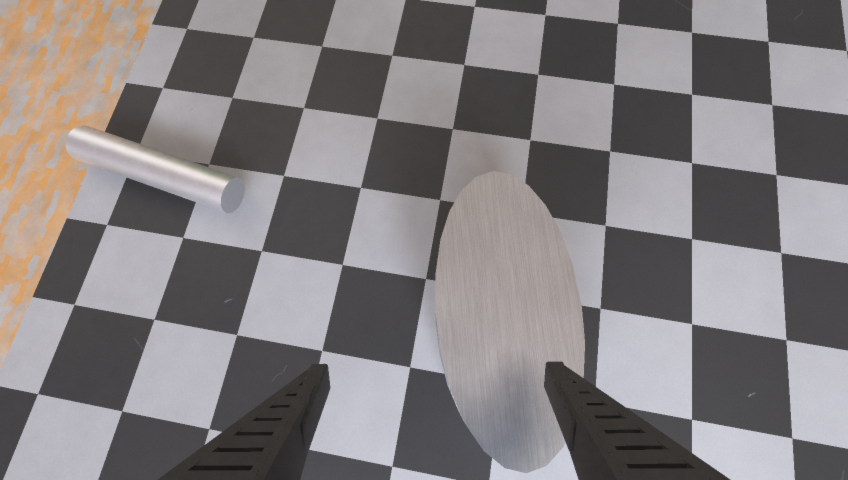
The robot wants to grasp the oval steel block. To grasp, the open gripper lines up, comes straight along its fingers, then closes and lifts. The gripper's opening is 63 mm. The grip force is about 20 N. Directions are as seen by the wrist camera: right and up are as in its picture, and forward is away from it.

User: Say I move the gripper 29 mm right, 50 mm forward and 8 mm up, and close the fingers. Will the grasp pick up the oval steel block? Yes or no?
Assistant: Yes

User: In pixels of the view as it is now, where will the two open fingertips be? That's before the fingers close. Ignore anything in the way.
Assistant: [425, 318] and [579, 316]

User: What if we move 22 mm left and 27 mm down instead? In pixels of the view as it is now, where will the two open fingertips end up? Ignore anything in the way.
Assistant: [255, 466] and [468, 465]

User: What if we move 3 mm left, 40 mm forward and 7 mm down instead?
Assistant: [345, 360] and [507, 358]

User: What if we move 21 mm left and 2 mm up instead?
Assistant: [259, 369] and [472, 367]

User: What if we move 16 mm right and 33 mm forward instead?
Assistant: [391, 348] and [561, 346]
